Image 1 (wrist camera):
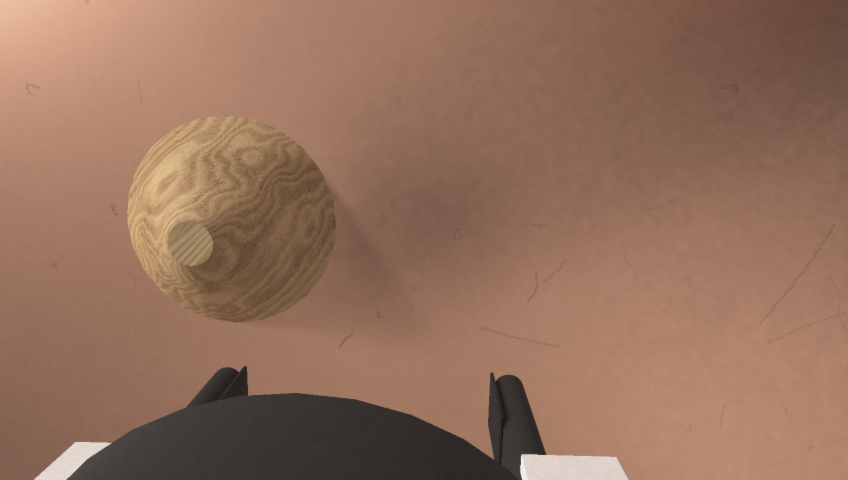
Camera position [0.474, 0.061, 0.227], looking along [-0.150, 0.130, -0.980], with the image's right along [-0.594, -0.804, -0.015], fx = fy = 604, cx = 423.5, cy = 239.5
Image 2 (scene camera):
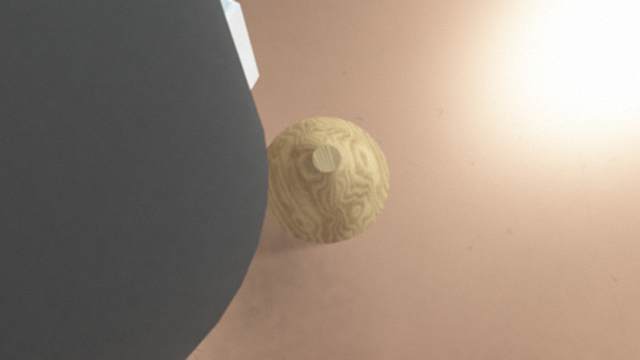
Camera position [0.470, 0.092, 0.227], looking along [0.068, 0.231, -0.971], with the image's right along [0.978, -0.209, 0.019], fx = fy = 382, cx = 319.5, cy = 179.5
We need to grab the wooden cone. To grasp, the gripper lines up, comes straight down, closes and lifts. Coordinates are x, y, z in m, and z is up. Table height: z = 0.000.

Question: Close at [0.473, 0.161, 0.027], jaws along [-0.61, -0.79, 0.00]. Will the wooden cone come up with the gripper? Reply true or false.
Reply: false
